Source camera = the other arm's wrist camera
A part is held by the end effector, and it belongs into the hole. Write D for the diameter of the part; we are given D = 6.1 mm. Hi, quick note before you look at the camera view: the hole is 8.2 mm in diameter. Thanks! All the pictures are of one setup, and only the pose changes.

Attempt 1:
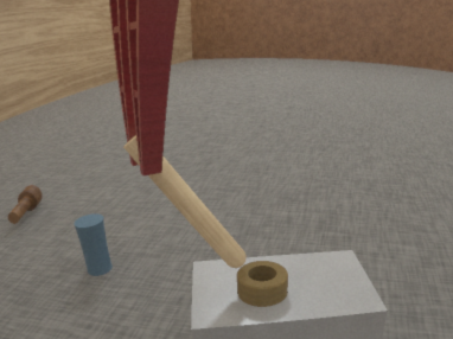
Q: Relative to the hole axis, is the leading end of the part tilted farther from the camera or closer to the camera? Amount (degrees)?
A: 2.7° farther

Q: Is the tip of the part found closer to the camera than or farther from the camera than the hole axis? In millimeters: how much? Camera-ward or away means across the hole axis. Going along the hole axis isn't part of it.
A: 3.0 mm farther
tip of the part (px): (241, 264)
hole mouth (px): (262, 273)

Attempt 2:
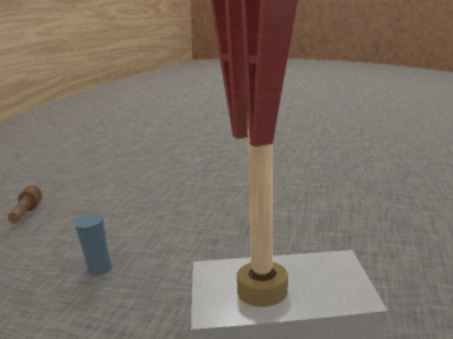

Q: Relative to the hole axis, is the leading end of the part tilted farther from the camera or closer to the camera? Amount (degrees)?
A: 0.0°

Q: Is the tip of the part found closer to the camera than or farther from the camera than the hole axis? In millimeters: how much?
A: 0.0 mm
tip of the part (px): (262, 272)
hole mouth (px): (262, 273)

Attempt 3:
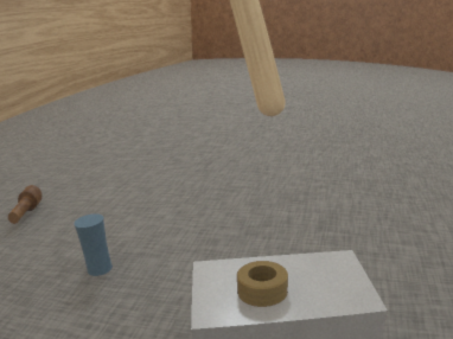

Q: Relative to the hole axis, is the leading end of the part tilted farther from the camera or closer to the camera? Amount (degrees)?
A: 13.9° closer

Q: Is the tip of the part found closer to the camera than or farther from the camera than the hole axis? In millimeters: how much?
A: 8.9 mm closer
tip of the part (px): (274, 115)
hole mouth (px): (262, 273)

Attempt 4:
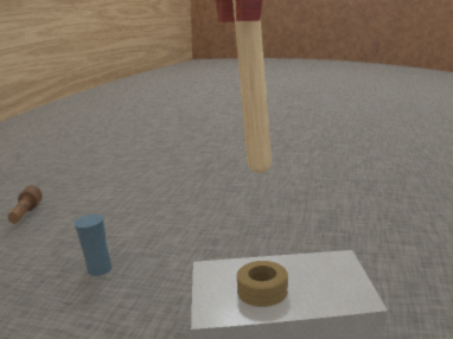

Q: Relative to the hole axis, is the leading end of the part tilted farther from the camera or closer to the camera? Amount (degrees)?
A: 7.0° closer

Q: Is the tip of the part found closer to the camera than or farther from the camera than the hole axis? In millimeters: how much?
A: 1.9 mm farther
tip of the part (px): (260, 172)
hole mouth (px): (262, 273)

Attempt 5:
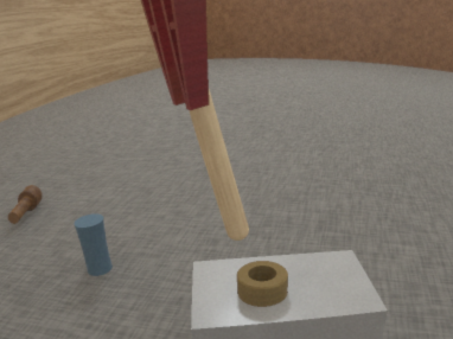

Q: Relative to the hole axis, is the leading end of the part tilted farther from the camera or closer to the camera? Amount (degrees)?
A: 1.5° closer

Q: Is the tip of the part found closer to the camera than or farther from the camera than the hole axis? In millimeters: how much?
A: 1.3 mm farther
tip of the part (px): (240, 238)
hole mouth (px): (262, 273)

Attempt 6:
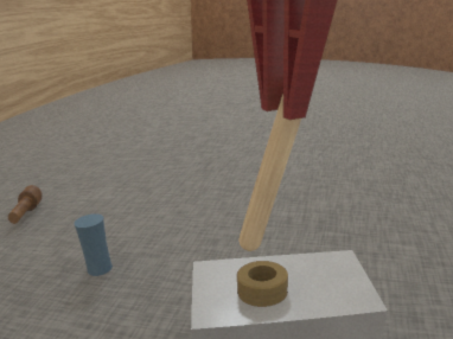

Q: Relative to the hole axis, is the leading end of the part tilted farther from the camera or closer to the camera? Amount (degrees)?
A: 1.8° closer

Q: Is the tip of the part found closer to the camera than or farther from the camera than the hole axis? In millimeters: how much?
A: 0.6 mm farther
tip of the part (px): (247, 249)
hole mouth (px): (262, 273)

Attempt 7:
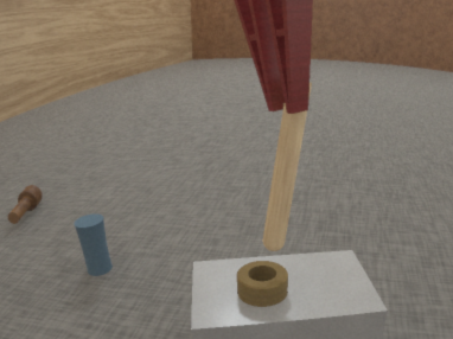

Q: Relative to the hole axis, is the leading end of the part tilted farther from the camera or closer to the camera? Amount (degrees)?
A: 9.5° closer

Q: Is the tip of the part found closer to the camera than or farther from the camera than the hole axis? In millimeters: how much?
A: 1.8 mm farther
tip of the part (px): (272, 250)
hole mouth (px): (262, 273)

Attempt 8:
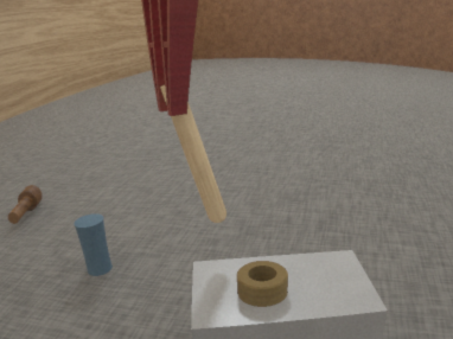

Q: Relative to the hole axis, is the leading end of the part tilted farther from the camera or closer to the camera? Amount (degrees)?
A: 1.7° farther

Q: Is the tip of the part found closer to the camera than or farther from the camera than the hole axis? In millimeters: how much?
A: 23.0 mm farther
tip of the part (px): (220, 221)
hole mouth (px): (262, 273)
